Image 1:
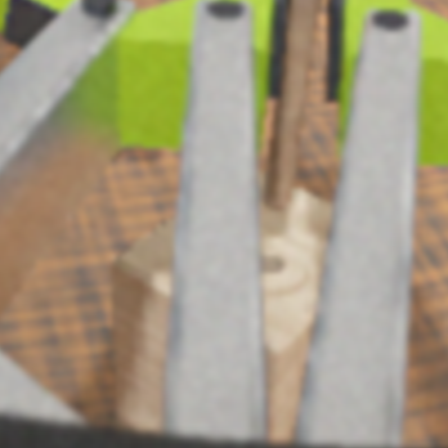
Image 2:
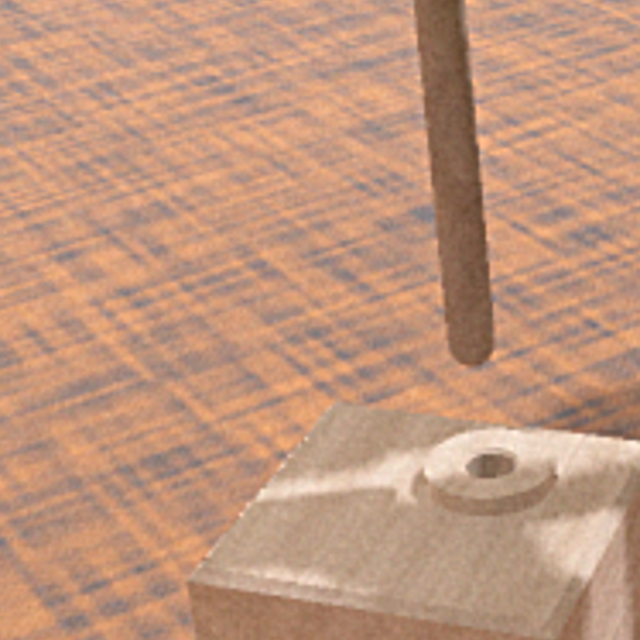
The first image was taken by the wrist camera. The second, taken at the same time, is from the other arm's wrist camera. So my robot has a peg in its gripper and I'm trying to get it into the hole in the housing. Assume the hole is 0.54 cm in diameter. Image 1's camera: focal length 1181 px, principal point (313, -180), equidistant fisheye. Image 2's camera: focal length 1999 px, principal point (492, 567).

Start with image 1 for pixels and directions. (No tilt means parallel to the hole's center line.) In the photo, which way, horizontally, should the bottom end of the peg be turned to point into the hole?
Right
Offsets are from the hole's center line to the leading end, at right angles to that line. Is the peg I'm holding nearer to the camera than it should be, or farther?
It's farther than it should be.
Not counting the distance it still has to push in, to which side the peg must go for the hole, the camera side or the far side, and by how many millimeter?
To the camera side, 0.9 mm.
